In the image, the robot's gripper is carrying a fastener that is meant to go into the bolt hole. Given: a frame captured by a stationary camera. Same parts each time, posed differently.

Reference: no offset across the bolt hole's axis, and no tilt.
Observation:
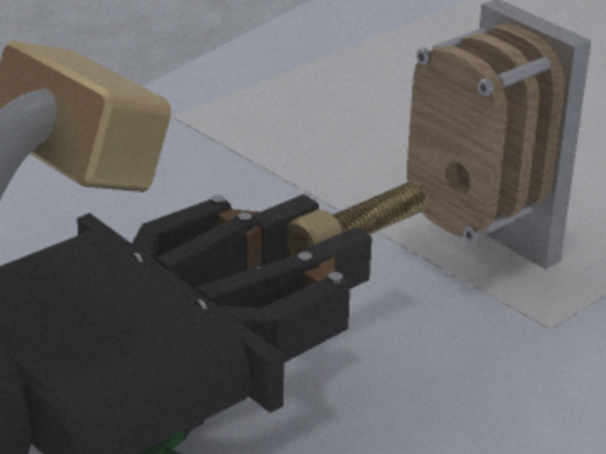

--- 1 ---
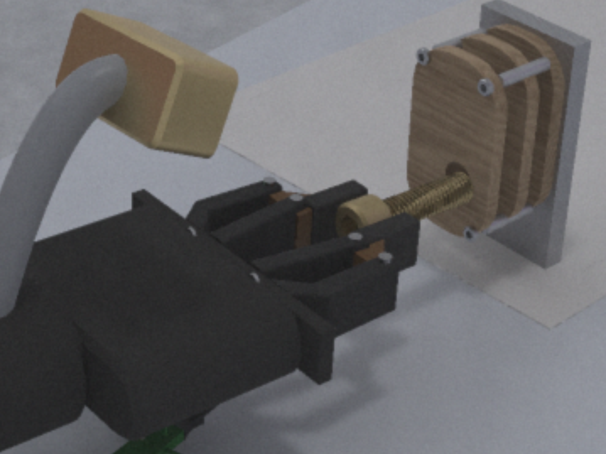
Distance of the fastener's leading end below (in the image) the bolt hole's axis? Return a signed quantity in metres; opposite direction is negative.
0.004
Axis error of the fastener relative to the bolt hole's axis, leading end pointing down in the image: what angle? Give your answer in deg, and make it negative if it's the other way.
3
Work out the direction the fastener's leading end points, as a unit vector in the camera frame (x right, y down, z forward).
[0.78, -0.31, 0.55]
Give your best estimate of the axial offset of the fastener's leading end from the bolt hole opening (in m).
0.000

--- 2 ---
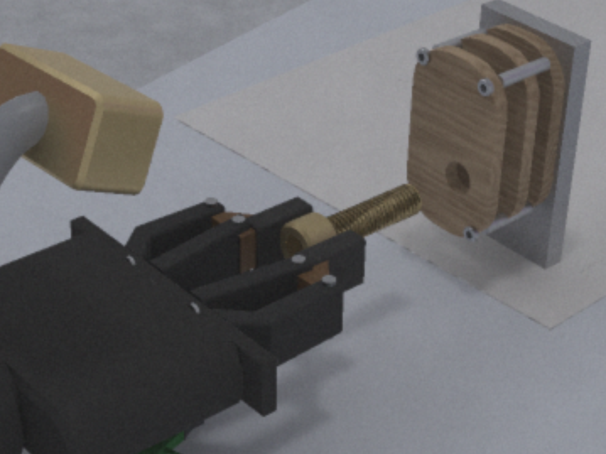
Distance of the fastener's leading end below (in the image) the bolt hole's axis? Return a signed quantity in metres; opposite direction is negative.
0.000
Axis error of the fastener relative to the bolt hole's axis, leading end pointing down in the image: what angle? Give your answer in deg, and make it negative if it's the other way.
0
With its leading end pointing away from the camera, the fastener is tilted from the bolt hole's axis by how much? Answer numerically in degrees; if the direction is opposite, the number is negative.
0
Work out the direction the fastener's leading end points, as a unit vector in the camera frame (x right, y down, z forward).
[0.76, -0.36, 0.54]
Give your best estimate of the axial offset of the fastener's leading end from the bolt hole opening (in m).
0.023

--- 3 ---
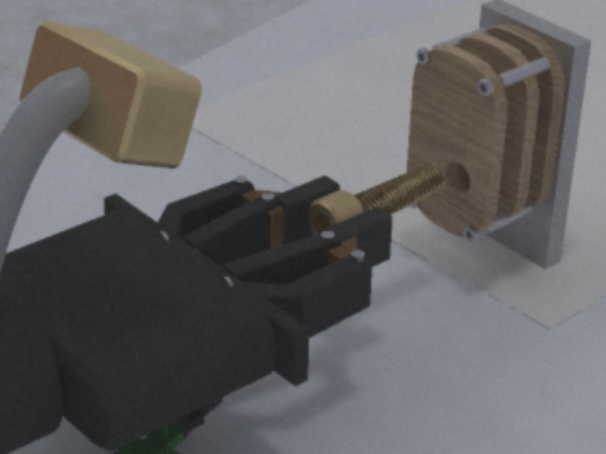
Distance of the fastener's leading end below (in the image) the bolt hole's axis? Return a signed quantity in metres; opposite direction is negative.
-0.003
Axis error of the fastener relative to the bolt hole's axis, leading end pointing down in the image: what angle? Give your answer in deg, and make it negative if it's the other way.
0
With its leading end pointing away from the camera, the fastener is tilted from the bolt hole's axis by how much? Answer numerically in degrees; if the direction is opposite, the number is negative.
0
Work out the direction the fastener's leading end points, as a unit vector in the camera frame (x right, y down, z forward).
[0.76, -0.36, 0.54]
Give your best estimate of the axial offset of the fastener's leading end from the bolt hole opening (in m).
0.007

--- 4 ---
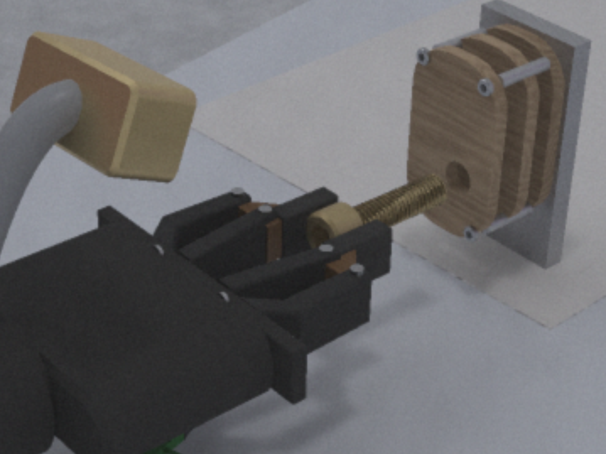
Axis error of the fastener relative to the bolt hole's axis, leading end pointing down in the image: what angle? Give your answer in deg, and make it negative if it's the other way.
0
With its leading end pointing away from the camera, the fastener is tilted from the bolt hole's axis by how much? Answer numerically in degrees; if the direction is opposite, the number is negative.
0
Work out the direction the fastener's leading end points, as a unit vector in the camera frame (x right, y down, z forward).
[0.76, -0.36, 0.54]
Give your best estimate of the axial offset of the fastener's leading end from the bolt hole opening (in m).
0.015

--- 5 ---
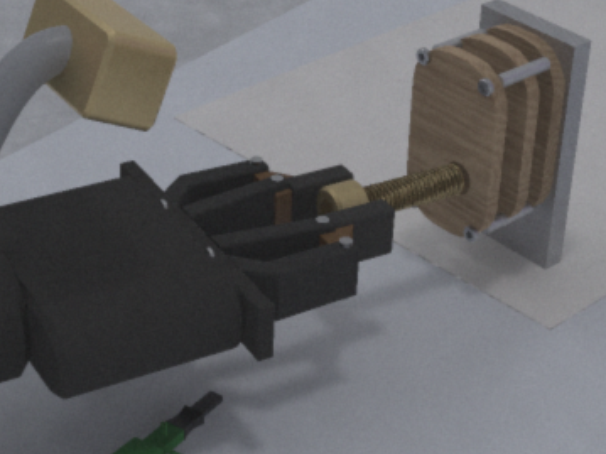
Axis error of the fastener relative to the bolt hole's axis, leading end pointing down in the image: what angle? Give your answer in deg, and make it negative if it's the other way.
7
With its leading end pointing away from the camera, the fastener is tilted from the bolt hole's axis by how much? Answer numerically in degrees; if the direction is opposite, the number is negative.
-7
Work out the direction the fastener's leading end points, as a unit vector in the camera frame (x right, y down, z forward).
[0.87, -0.26, 0.43]
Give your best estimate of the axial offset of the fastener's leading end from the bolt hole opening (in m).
0.001
